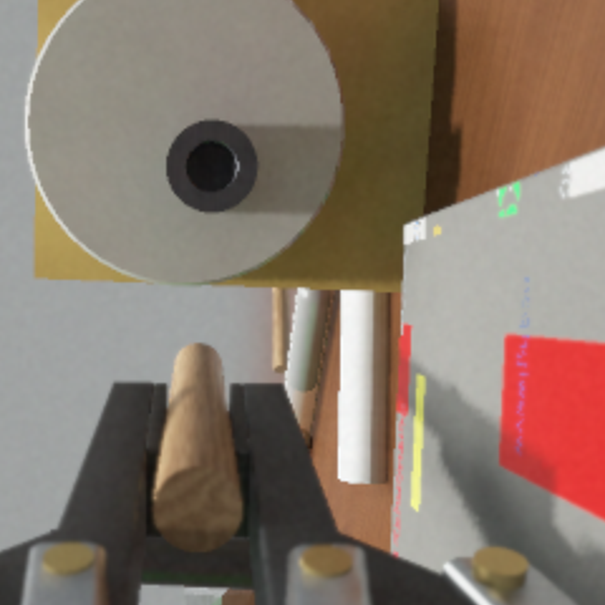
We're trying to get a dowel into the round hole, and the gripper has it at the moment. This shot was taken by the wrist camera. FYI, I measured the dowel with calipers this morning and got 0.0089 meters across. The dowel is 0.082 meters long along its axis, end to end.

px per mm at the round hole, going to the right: 5.2
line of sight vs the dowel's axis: 10°
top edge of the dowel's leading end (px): [198, 343]

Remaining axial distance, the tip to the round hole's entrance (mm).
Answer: Unclear when looking along the axis: probably 0 to 12 mm. A look from the side would settle it.
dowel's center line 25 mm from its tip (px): [198, 393]
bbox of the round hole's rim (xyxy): [187, 141, 236, 191]
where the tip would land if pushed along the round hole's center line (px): [198, 358]
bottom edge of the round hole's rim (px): [211, 191]
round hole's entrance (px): [211, 166]

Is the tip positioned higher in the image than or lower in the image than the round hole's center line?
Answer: lower

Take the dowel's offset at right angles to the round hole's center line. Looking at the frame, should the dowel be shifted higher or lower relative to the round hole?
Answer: Higher
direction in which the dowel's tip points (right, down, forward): [0.02, -0.14, 0.99]
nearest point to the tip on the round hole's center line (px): [212, 164]
